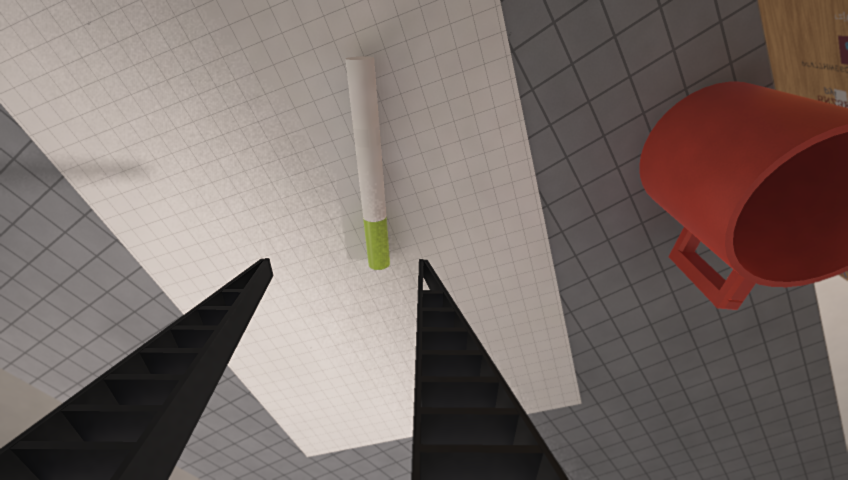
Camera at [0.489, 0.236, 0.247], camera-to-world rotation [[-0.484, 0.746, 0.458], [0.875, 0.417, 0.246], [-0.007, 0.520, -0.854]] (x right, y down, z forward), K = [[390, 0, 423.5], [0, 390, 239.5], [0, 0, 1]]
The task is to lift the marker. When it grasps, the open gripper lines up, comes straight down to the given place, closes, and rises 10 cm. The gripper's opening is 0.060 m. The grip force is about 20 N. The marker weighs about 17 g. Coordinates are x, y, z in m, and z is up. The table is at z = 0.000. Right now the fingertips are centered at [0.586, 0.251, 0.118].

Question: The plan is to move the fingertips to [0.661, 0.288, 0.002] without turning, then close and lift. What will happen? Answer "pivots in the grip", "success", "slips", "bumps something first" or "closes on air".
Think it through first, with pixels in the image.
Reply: Open fingertips: [338, 268] and [416, 269]
Their height above the table: 0.002 m
Way in: clear.
Between the pads: nothing. They close 0.004 m to the side of it.
Answer: closes on air
